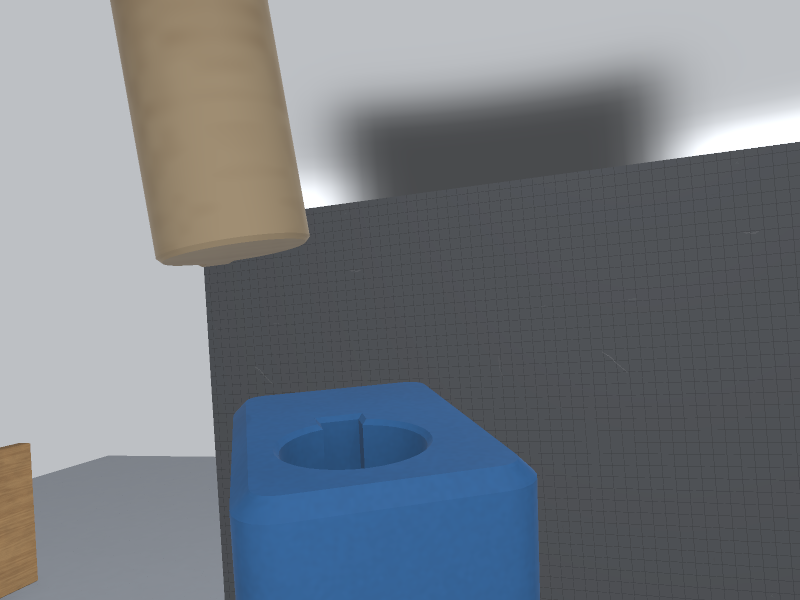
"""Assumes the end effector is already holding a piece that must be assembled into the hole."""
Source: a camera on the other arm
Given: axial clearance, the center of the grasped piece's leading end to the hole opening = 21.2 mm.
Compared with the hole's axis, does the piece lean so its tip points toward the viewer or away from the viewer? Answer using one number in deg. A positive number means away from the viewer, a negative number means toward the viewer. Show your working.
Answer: If it were straight, the piece would be seen about 89° from end-on
It's seen about 97° from end-on
Its rear end leans 97 - 89 = 8° away from the viewer, so its tip points toward the viewer
Answer: -8

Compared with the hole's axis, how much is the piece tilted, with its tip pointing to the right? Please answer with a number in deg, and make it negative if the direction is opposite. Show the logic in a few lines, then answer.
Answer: Tip at (235, 252)
20 mm back along its center line: (201, 60)
If it were straight, that would be at (222, 51)
The difference has a component of 23.5 px to the left
At about 10.22 px/mm, that's 23.5 / 10.22 = 2.3 mm
Its rear end leans asin(2.3 / 20) = 7° that way, so its tip points to the right
Answer: 7

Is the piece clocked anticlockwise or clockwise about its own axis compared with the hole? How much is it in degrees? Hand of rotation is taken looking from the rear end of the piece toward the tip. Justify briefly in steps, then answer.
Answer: Across its tip, its midline runs from (163, 261) to (301, 245)
Matched to the hole, that would run from (163, 263) to (305, 242)
So it's rolled about 15° anticlockwise
Answer: anticlockwise, 15 deg

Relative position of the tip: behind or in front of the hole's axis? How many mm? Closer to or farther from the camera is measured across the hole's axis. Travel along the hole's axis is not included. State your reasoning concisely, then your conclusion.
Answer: Tip at (235, 252), hole at (353, 441)
Gap along the axis ≈ 21.2 mm
Pushed straight in, it lands at (249, 454)
Its miss has a component of 3.0 px toward the viewer
Scale that way ≈ 2.9 px/mm
Offset = 3.0 / 2.9 = 1.0 mm
Answer: in front, 1.0 mm

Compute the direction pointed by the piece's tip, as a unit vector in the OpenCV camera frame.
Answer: [0.18, 0.98, 0.00]

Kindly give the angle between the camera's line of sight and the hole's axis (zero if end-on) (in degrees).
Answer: 72 deg
